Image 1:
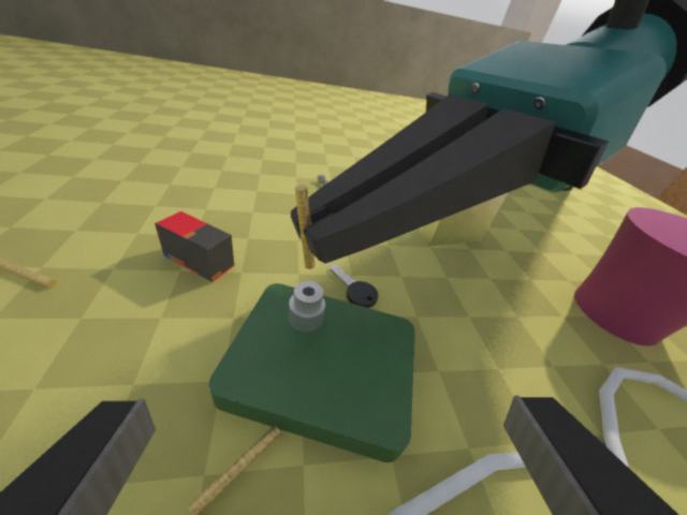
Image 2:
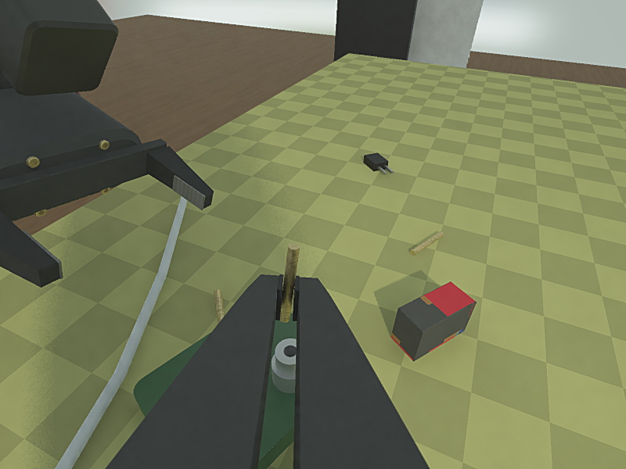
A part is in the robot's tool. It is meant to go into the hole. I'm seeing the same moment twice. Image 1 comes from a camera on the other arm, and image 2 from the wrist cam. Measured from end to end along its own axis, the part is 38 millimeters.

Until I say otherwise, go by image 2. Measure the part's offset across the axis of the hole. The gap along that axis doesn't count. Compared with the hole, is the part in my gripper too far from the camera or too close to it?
It's too far from the camera.
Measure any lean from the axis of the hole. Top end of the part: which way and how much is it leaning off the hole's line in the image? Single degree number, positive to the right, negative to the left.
7°
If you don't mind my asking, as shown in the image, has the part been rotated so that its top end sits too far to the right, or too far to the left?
Its top end sits 7° too far to the right.
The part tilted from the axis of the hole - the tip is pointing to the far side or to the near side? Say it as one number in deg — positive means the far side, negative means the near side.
-8
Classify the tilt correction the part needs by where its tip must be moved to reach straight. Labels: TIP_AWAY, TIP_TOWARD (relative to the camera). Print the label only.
TIP_AWAY
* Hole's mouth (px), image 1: [308, 291]
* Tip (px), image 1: [310, 266]
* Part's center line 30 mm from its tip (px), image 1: [303, 206]
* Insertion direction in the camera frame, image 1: [-0.16, 0.76, 0.63]
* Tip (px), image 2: [284, 318]
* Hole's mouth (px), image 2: [290, 351]
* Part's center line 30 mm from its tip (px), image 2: [291, 262]
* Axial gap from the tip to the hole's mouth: 20.0 mm
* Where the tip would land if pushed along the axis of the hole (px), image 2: [285, 346]
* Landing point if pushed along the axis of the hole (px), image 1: [306, 296]
